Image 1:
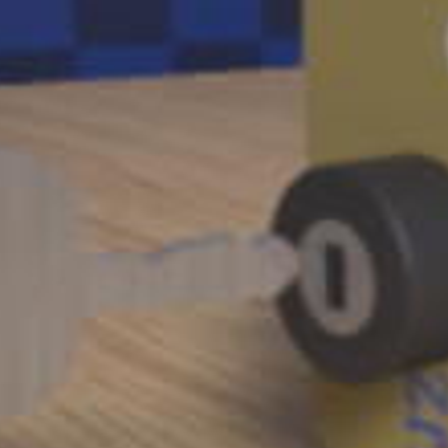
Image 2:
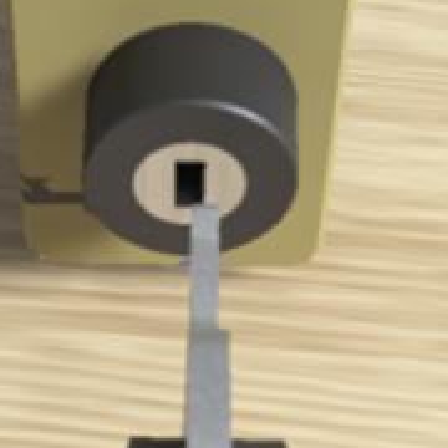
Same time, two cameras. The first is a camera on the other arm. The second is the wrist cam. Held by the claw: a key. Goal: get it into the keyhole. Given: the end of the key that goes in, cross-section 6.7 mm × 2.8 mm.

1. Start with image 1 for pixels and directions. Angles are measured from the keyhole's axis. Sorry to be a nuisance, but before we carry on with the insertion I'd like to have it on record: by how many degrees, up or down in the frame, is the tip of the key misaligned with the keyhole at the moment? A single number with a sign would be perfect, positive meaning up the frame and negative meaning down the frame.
-5.1°
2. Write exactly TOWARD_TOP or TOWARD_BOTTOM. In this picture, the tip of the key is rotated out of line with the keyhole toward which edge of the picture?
TOWARD_BOTTOM
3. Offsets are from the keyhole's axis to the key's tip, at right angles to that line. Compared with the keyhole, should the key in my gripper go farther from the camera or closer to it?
It should go farther from the camera.
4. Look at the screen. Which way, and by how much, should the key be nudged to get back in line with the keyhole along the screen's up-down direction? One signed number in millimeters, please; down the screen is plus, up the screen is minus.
+2.8 mm
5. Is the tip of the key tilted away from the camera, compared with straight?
Yes
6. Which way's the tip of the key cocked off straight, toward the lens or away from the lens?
Away
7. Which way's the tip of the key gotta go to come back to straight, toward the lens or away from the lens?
Toward
